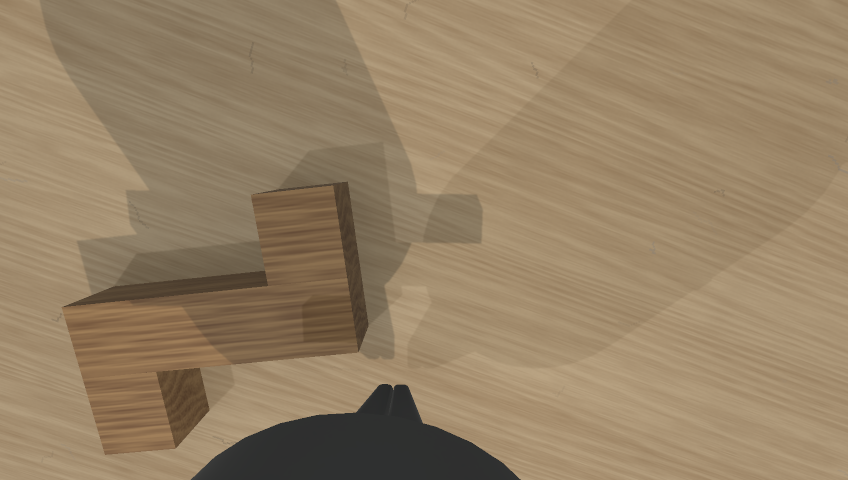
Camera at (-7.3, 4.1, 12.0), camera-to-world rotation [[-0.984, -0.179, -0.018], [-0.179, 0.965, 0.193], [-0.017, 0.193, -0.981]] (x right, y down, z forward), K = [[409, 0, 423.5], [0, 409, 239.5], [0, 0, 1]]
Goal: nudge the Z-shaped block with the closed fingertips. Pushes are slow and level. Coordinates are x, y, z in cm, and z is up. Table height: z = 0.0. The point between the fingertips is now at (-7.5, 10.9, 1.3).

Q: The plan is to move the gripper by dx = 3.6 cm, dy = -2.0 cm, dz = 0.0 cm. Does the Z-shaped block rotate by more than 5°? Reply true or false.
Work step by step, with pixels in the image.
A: The push goes from (393, 397) to (279, 310).
In the image, it goes mostly left.
The center of mass is at (227, 317). Projected to the push's height, it's at (221, 321).
The push's line passes above the center of mass.
Pushing left, above the center of mass, turns it counterclockwise.
Answer: true

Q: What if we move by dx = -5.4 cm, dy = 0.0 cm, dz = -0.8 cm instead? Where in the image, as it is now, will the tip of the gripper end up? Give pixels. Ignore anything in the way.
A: (565, 412)

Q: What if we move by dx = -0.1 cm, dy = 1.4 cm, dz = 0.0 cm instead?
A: (388, 440)

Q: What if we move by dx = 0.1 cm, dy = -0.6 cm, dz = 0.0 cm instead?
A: (394, 378)
